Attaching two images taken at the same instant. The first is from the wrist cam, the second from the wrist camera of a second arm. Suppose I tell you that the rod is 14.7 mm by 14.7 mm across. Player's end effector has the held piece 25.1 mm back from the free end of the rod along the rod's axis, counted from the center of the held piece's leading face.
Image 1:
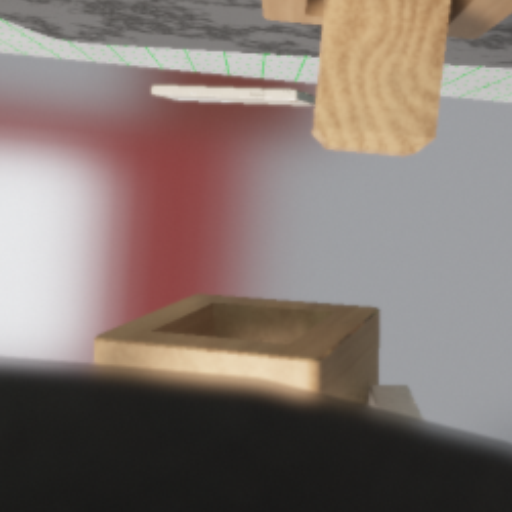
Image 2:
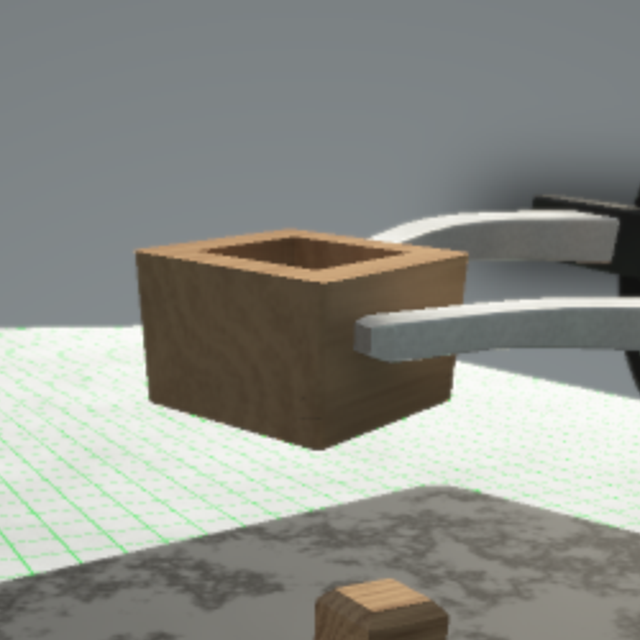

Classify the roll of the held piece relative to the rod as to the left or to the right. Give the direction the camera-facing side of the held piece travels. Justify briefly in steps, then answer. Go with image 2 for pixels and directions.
Across its leading end, its midline runs from (222, 380) to (392, 424)
Matched to the rod, that would run from (250, 374) to (363, 432)
So it's rolled about 20° to the right
Answer: right

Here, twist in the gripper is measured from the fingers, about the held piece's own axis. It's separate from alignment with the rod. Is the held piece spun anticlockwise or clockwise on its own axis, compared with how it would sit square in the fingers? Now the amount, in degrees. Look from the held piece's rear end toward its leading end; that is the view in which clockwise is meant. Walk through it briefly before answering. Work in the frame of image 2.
Across its leading end, its midline runs from (222, 380) to (392, 424)
Square in the fingers, that would run from (250, 374) to (363, 432)
So it's rolled about 20° anticlockwise
Answer: anticlockwise, 20 deg

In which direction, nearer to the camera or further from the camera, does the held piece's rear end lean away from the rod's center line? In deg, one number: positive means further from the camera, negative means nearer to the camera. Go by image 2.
-7

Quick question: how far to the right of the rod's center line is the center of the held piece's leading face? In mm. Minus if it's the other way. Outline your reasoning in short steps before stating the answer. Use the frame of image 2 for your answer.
Leading end at (302, 401), rod at (382, 594)
Gap along the axis ≈ 25.1 mm
Pushed straight on, it lands at (297, 572)
Its miss has a component of 86.2 px to the left
Scale that way ≈ 6.44 px/mm
Offset = 86.2 / 6.44 = 13.4 mm
Answer: -13.4

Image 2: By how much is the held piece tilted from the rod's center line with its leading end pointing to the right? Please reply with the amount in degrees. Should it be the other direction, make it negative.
0

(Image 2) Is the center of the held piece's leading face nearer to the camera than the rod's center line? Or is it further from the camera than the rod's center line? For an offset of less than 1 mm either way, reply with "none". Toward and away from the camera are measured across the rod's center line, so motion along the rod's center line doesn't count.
further

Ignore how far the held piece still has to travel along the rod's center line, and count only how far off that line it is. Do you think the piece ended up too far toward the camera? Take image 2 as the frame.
No
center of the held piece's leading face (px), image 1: (247, 321)
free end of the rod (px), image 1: (368, 151)
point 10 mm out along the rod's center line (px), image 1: (360, 226)
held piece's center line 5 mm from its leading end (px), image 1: (247, 355)
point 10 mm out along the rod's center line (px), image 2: (388, 527)
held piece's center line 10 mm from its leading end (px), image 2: (303, 322)
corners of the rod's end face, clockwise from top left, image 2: (334, 588), (391, 578), (432, 600), (373, 611)
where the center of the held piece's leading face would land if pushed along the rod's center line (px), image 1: (262, 143)
